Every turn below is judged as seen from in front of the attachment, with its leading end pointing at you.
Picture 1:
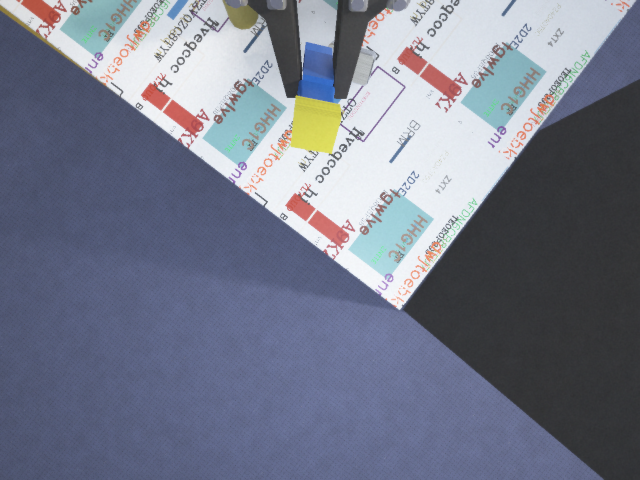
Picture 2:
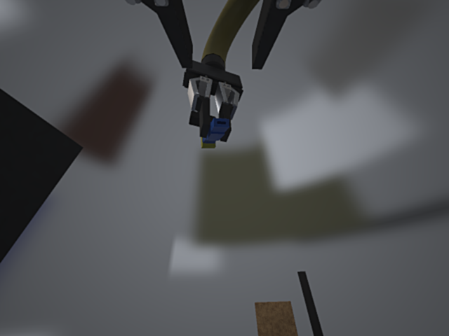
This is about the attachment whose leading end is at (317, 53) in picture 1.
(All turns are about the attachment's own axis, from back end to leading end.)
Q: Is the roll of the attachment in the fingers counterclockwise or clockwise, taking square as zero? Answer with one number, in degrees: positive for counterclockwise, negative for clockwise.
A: +9.7
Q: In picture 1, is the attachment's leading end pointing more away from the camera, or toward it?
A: away
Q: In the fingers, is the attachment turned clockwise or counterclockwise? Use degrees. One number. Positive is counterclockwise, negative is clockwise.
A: +9.7
